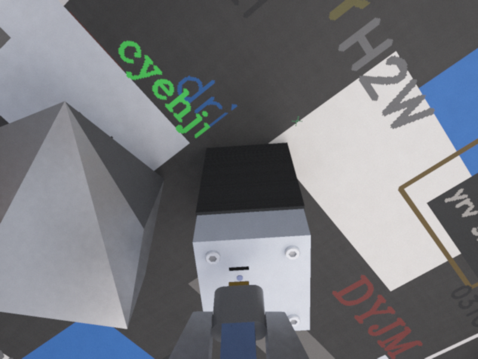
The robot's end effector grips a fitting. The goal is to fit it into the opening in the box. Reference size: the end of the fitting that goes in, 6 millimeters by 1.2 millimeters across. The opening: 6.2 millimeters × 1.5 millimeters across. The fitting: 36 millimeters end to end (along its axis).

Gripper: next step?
It's lined up and straight, so guide it straight in.
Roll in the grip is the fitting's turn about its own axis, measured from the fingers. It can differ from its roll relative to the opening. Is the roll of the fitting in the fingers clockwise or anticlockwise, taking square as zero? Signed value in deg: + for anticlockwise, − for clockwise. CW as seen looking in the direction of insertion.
4
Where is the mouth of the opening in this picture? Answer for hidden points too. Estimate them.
[238, 268]
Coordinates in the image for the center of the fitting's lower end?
[238, 282]
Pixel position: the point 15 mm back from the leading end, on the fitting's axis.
[238, 322]
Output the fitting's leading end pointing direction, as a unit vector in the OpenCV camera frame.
[0.00, -0.46, 0.89]
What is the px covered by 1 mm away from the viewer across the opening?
2.5
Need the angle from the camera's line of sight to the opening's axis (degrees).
40°
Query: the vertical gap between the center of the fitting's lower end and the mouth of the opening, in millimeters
6 mm
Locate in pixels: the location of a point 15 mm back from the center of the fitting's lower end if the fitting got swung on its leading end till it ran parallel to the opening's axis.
[239, 322]
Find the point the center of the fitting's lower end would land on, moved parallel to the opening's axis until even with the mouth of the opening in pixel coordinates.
[238, 268]
